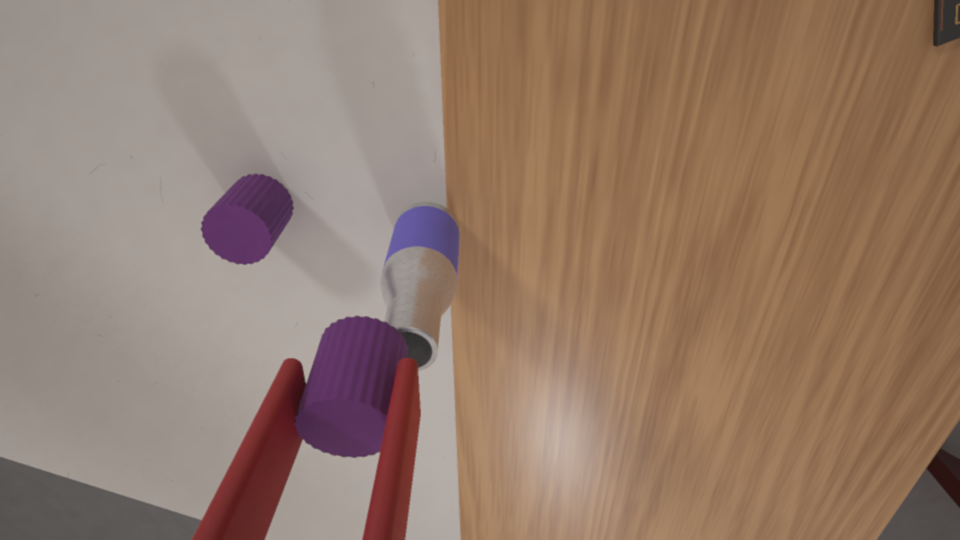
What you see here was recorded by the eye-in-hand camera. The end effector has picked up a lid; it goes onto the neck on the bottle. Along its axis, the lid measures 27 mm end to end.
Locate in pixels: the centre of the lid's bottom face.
(364, 346)
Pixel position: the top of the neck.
(407, 350)
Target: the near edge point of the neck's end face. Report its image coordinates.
(413, 328)
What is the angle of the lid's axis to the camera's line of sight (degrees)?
48
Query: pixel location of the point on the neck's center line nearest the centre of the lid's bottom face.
(406, 358)
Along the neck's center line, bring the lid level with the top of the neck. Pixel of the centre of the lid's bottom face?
(366, 339)
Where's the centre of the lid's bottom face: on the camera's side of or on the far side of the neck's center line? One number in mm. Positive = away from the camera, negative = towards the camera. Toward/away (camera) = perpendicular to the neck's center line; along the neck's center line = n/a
-1.3
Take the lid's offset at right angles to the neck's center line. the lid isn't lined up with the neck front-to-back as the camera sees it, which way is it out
forward, toward the camera
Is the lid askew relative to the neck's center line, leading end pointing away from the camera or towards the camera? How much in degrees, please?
6° towards
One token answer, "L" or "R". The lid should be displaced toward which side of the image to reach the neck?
R
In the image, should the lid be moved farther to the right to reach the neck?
Yes
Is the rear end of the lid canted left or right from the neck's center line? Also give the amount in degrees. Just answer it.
1° right
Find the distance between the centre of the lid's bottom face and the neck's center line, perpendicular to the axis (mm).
12.4
